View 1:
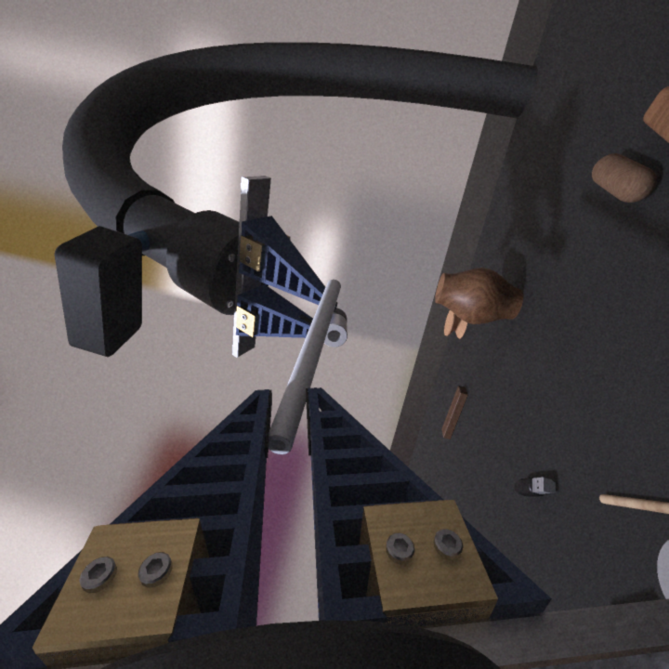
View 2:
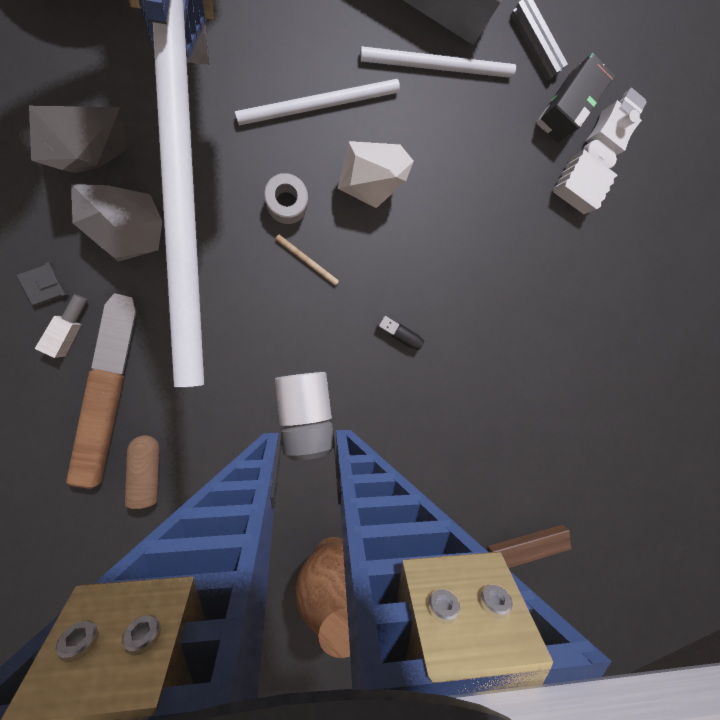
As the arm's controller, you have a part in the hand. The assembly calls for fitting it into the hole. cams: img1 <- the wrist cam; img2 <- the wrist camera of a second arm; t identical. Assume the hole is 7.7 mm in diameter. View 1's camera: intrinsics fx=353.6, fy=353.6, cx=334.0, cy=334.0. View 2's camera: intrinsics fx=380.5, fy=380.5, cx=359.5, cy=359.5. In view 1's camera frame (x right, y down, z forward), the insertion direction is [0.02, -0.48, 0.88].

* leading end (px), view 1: (333,286)
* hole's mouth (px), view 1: (334,336)
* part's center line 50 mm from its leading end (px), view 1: (316,335)
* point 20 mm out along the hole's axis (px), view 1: (333,354)
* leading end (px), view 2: (189,385)
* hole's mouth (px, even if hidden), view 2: (300,375)
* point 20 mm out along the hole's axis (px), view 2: (292,309)
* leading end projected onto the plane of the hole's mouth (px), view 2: (189,387)
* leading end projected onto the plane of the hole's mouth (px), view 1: (333,285)

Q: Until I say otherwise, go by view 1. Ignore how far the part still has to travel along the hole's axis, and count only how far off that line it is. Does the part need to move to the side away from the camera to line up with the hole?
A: Yes

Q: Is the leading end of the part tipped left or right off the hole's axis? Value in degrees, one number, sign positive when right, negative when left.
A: 7

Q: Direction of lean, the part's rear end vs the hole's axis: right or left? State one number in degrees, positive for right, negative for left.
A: -7

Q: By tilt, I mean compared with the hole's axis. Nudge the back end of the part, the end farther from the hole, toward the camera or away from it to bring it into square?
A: Toward the camera

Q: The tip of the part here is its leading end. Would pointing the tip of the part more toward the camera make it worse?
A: Yes

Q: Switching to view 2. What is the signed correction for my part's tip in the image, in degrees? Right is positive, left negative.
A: 3°
